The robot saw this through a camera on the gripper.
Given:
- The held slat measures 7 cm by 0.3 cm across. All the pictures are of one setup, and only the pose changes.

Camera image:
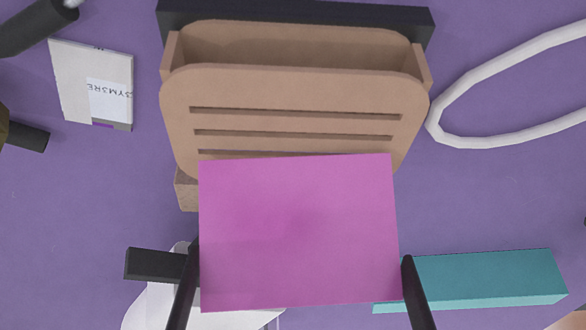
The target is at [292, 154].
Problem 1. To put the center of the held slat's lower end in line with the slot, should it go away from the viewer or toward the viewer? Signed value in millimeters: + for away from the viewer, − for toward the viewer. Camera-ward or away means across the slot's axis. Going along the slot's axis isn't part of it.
+3
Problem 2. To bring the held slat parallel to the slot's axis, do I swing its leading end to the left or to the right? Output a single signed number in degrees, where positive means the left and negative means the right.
-1
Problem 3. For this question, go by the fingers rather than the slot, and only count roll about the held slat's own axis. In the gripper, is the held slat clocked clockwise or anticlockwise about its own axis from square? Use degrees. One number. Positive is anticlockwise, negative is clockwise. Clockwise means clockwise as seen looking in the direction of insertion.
-1
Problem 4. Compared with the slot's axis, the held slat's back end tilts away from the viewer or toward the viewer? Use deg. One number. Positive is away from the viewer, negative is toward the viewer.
+27
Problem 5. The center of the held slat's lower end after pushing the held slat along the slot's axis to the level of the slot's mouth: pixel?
[295, 149]

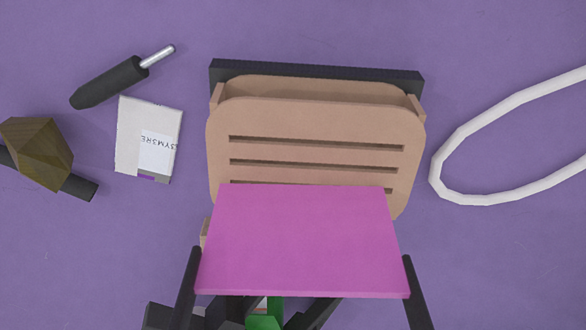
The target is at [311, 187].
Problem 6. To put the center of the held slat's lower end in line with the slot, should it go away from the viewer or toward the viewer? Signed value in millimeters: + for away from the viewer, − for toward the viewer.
+1
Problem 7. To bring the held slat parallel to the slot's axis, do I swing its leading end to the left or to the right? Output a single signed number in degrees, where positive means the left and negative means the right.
+1
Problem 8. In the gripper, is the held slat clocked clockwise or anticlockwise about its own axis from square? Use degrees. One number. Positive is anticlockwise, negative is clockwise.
+2
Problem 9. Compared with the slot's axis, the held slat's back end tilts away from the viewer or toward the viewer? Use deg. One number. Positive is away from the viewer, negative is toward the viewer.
+2
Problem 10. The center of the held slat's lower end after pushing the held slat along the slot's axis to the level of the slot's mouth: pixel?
[301, 186]

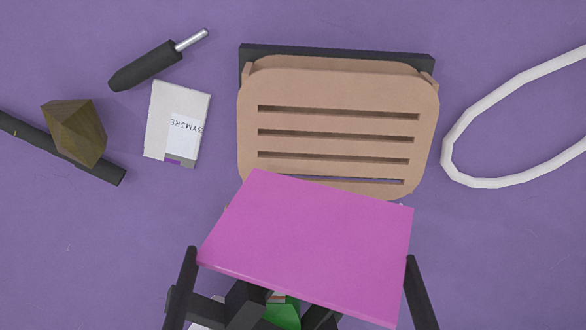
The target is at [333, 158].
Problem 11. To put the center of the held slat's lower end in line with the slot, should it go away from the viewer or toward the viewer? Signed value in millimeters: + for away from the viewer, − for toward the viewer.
-4
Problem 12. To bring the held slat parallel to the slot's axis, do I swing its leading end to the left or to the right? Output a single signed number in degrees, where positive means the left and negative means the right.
+21
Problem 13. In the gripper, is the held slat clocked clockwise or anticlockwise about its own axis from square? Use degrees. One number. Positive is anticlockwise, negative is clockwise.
+2
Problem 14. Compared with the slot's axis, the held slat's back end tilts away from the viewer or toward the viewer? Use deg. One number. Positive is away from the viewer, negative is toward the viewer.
+6
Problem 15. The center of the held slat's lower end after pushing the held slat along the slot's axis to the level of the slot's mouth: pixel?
[326, 167]
